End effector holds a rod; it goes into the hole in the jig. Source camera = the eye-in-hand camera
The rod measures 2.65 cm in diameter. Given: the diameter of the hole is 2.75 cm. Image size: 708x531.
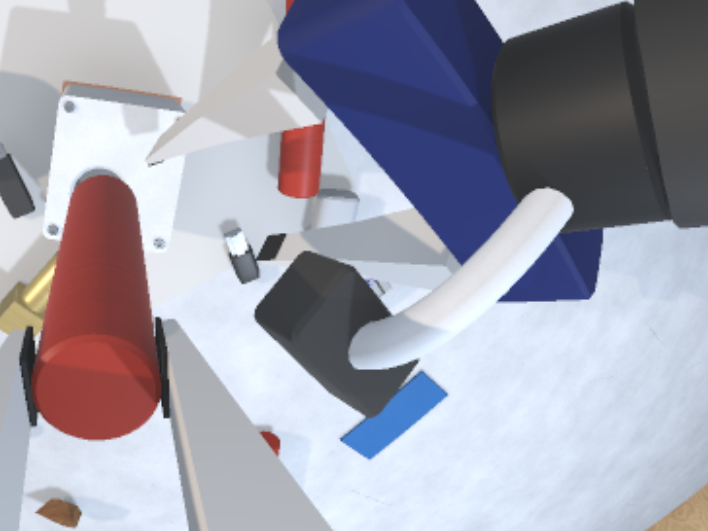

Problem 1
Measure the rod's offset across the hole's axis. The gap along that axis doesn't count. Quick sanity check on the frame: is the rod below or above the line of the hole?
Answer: Above

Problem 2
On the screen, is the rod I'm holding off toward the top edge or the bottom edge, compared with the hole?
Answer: top
